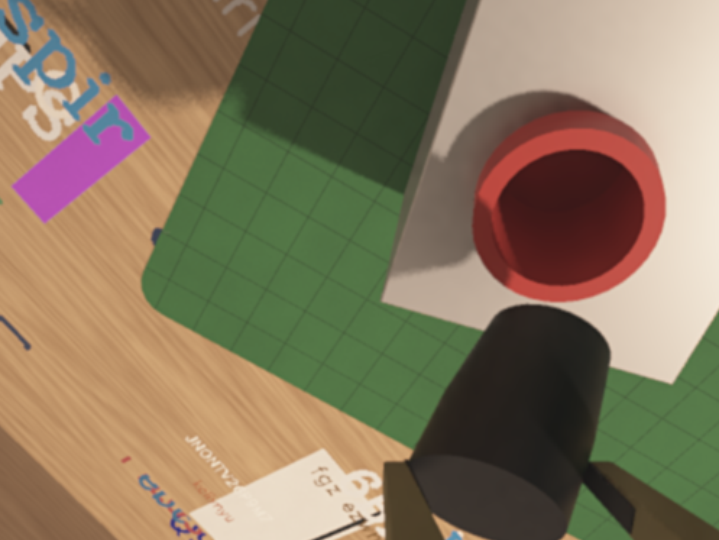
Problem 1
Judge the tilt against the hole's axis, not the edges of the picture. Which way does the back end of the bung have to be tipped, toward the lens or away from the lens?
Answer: Toward the lens

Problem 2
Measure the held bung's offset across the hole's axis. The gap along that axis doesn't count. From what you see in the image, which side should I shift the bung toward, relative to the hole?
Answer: The right

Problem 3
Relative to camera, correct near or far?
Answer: Near

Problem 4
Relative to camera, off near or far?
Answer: Far

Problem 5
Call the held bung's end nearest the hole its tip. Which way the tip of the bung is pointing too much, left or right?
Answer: It points too much to the right.

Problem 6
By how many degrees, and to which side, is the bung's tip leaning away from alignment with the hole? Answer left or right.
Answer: 20.1 degrees, right
